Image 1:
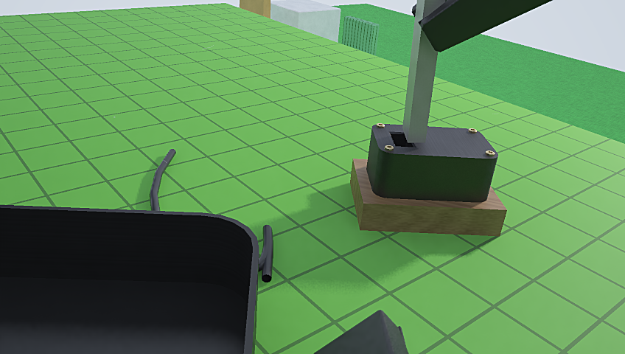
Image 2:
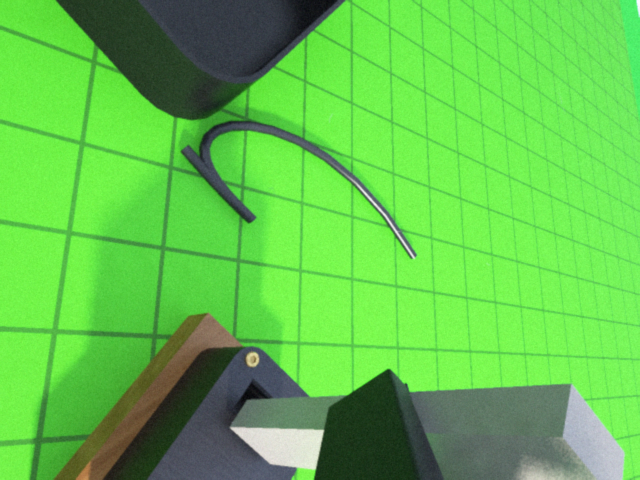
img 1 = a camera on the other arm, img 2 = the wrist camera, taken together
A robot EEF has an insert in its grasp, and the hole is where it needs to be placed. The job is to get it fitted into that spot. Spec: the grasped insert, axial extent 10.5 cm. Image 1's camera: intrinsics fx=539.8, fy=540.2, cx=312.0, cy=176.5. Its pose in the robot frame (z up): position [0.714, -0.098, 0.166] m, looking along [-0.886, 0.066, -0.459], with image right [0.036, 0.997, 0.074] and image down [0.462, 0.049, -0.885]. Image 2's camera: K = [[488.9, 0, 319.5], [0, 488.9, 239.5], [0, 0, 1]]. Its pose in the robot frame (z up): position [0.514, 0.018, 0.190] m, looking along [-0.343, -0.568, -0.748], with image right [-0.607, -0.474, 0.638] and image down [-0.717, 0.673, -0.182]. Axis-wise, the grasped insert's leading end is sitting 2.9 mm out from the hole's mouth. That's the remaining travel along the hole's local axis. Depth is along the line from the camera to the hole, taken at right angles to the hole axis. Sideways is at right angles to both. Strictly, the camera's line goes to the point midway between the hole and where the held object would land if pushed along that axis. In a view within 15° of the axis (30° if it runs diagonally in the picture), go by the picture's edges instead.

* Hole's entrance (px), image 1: x=402, y=139
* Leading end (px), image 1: x=413, y=135
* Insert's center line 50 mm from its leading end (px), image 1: x=424, y=50
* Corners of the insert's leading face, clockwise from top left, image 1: x=402, y=127, x=419, y=127, x=425, y=142, x=407, y=142
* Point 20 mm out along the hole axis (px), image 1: x=407, y=106
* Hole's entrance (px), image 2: x=264, y=413
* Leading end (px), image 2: x=258, y=431
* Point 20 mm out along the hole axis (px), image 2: x=300, y=418
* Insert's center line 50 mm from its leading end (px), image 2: x=366, y=436
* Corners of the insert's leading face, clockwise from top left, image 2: x=247, y=399, x=286, y=436, x=270, y=464, x=229, y=427
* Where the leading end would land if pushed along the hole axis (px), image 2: x=254, y=430
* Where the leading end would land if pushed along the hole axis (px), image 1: x=412, y=139

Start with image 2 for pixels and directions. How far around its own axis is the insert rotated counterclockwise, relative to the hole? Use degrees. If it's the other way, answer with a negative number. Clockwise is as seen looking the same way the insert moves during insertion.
-1.6

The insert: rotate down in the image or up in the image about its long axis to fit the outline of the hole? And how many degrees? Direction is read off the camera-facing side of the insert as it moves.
Down, 1.6°

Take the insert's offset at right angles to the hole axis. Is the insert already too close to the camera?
Yes

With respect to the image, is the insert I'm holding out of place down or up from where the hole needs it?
down

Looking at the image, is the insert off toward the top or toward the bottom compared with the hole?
It's off toward the bottom of the image.

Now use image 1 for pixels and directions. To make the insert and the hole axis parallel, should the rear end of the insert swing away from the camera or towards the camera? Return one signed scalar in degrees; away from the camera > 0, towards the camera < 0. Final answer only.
4.3

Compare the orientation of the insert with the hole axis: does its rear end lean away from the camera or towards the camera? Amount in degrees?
Towards, 4.3°
